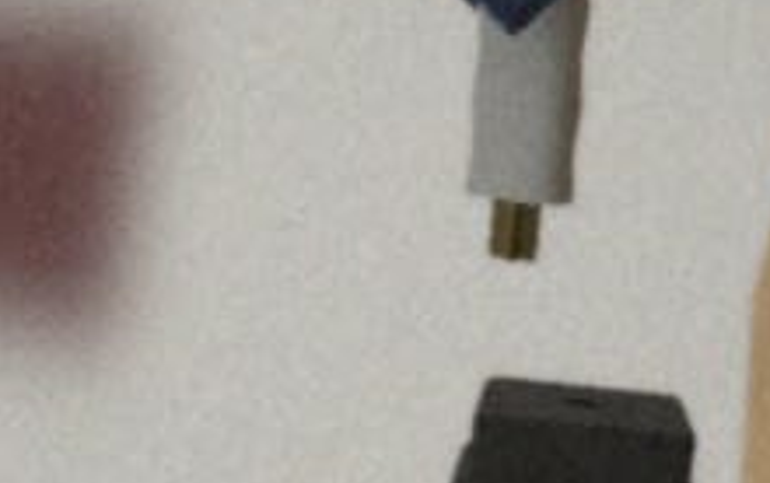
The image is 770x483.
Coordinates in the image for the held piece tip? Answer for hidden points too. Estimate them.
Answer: (513, 258)

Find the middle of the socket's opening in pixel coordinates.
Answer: (584, 403)

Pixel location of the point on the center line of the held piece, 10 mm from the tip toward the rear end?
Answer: (523, 146)

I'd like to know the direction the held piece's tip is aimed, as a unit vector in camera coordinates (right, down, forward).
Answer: [-0.06, 0.97, 0.22]

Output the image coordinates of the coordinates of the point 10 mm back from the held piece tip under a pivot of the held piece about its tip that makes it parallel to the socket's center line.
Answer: (523, 146)

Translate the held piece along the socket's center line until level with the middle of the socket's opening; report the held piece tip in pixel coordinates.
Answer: (500, 393)

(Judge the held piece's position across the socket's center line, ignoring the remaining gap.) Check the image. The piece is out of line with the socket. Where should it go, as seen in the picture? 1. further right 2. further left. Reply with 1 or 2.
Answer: 1

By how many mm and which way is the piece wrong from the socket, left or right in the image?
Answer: 7.7 mm left

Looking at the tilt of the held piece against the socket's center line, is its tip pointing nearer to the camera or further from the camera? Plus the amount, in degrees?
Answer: 4° further

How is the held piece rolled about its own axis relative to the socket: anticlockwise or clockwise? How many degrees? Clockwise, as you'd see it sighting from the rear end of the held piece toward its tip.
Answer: Can't tell exactly from this view: somewhere between 32° clockwise and 1° anticlockwise. I'd look again from closer, or from another side.
